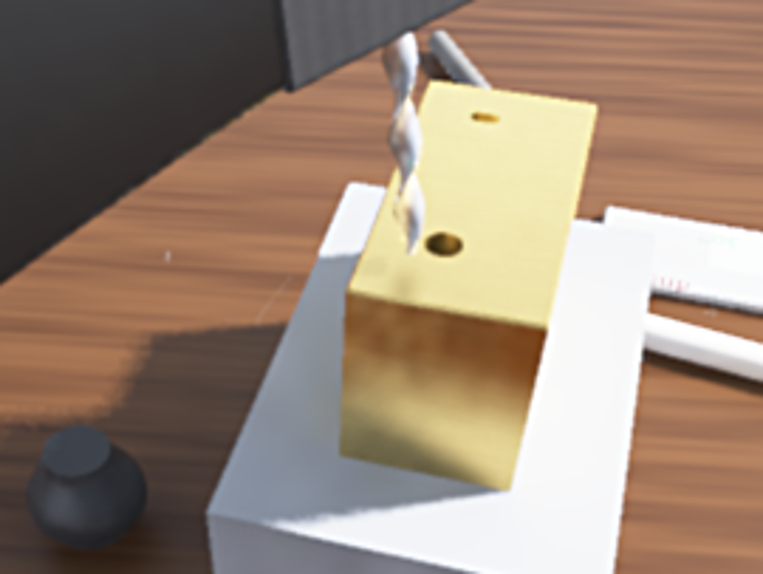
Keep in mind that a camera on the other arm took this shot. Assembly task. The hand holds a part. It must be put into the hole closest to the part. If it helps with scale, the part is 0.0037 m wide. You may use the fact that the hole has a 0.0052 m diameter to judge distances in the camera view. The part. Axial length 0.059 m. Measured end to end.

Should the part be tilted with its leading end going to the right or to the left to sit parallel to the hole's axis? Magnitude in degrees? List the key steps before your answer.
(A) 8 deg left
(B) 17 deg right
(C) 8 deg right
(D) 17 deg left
Leading end at [410, 246]
20 mm back along its center line: [400, 86]
If it were straight, that would be at [425, 91]
The difference has a component of 25.2 px to the left
At about 9.3 px/mm, that's 25.2 / 9.3 = 2.7 mm
Its upper end leans asin(2.7 / 20) = 8° that way, so its leading end points to the right
Final answer: A

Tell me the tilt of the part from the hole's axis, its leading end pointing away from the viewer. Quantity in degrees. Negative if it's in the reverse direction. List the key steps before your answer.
Leading end at [410, 246]
20 mm back along its center line: [400, 86]
If it were straight, that would be at [425, 91]
The difference has a component of 4.4 px away from the viewer
At about 4.96 px/mm, that's 4.4 / 4.96 = 0.9 mm
Its upper end leans asin(0.9 / 20) = 3° that way, so its leading end points toward the viewer
Final answer: -3

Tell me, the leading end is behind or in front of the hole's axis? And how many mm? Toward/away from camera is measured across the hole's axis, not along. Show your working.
Leading end at [410, 246], hole at [443, 244]
Gap along the axis ≈ 2.5 mm
Pushed straight in, it lands at [409, 263]
Its miss has a component of 21.4 px toward the viewer
Scale that way ≈ 5.0 px/mm
Offset = 21.4 / 5.0 = 4.3 mm
Final answer: in front, 4.3 mm

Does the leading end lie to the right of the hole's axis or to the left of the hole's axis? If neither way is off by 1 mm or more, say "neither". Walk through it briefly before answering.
Leading end at [410, 246], hole at [443, 244]
Gap along the axis ≈ 2.5 mm
Pushed straight in, it lands at [409, 263]
Its miss has a component of 32.2 px to the left
Scale that way ≈ 8.01 px/mm
Offset = 32.2 / 8.01 = 4.0 mm
Final answer: left
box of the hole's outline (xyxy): [423, 232, 464, 257]
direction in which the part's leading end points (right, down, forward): [0.13, 0.65, 0.75]
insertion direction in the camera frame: [0.00, 0.61, 0.79]
